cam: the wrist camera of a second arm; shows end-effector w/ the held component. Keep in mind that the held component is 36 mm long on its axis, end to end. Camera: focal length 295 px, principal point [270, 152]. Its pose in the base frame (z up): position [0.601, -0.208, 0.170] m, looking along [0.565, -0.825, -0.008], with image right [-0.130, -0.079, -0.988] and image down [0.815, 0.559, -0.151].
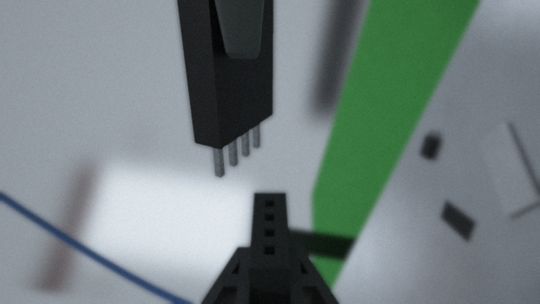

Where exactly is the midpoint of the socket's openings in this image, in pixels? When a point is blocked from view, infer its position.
[270, 224]
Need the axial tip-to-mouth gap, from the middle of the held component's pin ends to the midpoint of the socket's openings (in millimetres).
17.3
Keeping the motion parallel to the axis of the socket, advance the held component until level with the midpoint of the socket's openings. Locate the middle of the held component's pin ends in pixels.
[243, 214]
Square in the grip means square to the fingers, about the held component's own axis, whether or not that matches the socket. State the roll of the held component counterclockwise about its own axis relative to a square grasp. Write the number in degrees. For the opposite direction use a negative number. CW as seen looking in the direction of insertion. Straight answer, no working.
-27
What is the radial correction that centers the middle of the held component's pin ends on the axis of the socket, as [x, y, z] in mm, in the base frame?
[-0.9, 2.8, -7.0]
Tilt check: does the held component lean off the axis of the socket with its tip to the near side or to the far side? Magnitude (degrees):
8° to the near side
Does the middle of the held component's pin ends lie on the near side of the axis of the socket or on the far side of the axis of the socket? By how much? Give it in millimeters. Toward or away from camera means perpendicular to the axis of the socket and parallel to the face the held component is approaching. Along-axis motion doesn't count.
3.8 mm to the far side
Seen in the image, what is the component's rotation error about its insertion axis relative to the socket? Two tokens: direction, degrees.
clockwise 27
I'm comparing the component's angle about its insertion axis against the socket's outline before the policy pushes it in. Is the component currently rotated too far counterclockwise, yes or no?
No.
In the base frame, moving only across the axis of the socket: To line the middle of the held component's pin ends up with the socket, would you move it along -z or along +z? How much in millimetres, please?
7.0 mm -z
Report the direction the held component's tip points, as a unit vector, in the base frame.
[0.98, 0.13, -0.14]
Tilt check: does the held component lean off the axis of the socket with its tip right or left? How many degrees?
1° left
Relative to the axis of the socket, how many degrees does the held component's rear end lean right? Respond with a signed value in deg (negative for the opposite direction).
1
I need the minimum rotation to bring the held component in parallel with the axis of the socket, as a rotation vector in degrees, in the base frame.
[-1, -1, -8]
